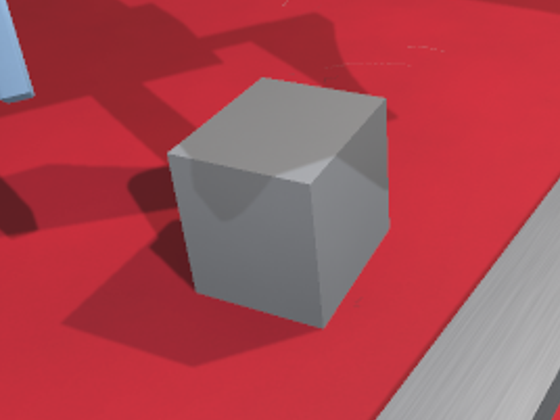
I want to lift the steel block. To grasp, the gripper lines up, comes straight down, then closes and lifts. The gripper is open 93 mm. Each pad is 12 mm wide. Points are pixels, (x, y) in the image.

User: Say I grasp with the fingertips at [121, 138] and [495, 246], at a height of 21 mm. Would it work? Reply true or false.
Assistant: true
